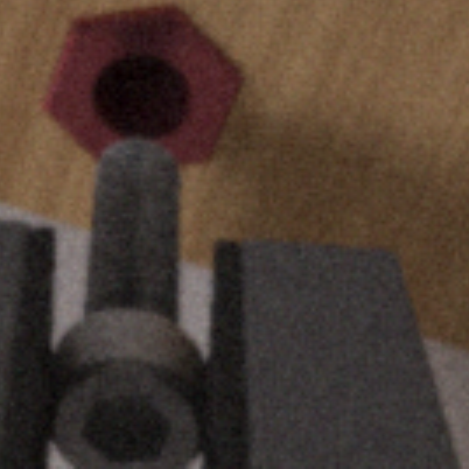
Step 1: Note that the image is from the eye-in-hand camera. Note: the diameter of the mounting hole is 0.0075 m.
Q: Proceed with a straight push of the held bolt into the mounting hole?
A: Yes. It's lined up and straight, so guide it straight in.
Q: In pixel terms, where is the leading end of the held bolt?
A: (138, 173)
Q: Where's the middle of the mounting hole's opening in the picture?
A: (141, 98)
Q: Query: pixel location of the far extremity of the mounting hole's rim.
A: (139, 141)
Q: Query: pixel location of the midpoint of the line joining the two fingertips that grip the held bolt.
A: (129, 362)
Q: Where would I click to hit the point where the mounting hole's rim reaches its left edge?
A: (91, 94)
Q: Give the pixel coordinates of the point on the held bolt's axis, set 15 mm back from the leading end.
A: (131, 322)
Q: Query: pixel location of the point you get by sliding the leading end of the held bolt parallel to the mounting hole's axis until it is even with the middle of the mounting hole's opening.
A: (141, 98)
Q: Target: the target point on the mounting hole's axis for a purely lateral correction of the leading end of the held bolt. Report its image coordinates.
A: (138, 172)
